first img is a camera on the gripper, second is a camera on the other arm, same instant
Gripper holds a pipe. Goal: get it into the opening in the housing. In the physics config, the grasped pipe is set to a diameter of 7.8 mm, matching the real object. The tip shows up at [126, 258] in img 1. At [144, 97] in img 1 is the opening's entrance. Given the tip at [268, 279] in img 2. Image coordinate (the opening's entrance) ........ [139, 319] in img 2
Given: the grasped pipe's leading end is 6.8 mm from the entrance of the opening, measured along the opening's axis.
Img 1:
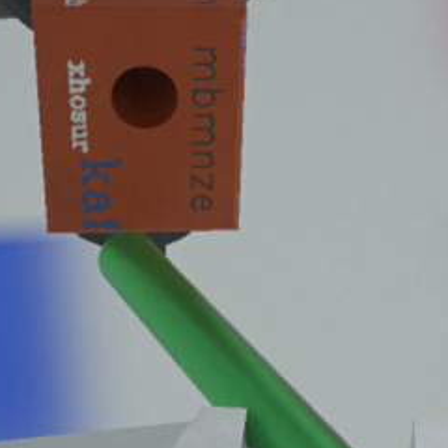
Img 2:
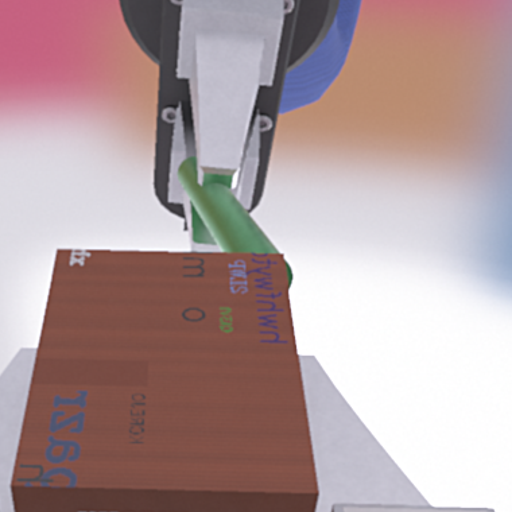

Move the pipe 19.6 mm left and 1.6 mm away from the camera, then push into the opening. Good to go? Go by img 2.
No. Tilt the pipe's tail end 9 deg right and 17 deg towards the camera, pivoting on its tip. Then make that move, and slide it straight in.
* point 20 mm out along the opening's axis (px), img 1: [153, 171]
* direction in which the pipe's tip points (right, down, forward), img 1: [-0.46, -0.45, 0.76]
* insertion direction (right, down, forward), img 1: [-0.17, -0.61, 0.77]
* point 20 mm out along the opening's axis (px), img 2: [144, 243]
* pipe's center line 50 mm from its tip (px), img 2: [210, 196]
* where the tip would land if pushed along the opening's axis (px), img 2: [272, 307]
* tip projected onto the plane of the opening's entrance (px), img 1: [124, 231]
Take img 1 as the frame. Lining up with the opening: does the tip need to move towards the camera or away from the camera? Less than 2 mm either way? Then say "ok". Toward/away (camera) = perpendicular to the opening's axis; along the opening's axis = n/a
towards
